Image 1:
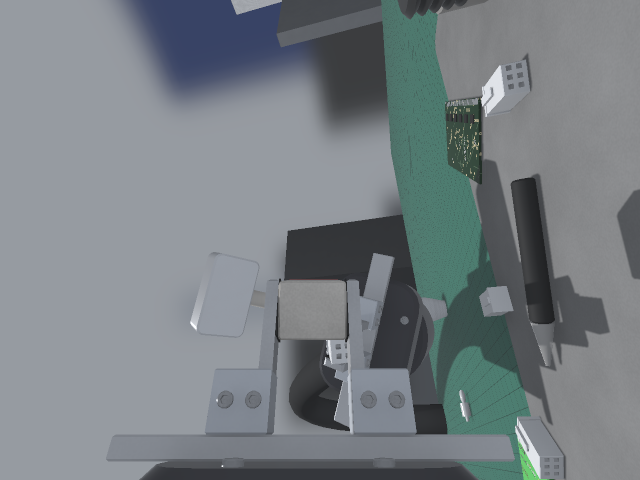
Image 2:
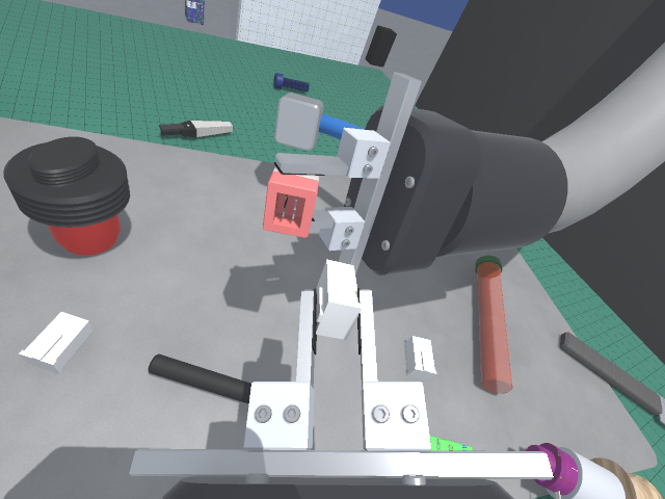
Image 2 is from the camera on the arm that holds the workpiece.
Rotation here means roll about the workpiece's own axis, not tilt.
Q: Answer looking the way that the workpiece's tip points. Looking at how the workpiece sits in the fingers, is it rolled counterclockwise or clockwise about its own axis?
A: Clockwise
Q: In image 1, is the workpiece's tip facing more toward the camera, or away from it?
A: Toward
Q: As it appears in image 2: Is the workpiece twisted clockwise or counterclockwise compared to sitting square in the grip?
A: Clockwise
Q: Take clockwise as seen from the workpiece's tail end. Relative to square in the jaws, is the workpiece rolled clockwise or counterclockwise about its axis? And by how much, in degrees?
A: Clockwise, 19°
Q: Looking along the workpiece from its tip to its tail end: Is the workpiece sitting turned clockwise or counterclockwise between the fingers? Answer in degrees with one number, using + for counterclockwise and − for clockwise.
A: 19
